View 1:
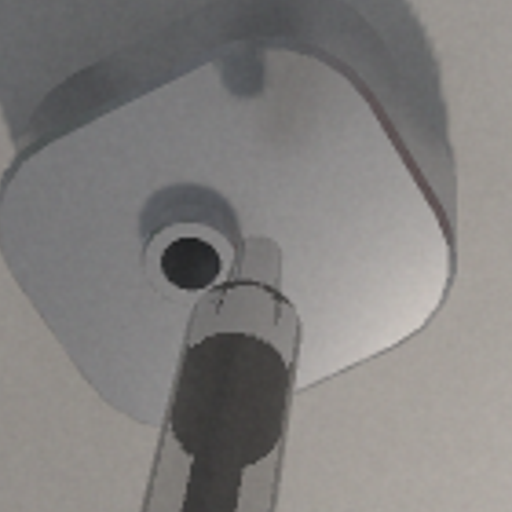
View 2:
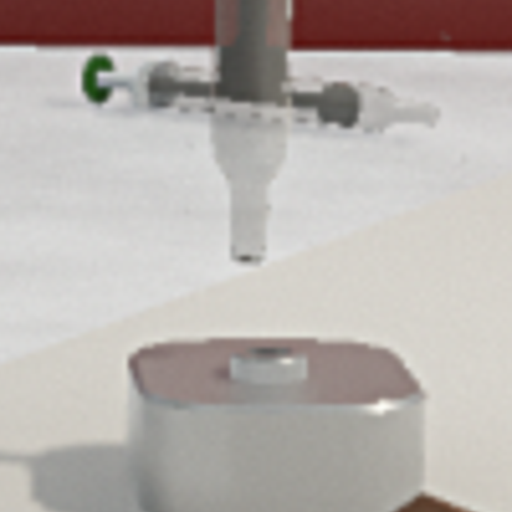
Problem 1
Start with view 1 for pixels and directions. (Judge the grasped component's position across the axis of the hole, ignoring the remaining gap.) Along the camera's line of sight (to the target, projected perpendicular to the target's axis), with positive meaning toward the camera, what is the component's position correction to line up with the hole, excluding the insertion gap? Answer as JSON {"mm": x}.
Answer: {"mm": -7.5}
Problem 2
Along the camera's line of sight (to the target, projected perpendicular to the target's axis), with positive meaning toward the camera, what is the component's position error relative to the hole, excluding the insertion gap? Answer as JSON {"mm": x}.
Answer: {"mm": 7.5}
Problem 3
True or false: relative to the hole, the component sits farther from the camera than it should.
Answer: False
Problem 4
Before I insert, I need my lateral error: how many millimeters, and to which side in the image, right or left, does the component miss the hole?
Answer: 5.8 mm, right
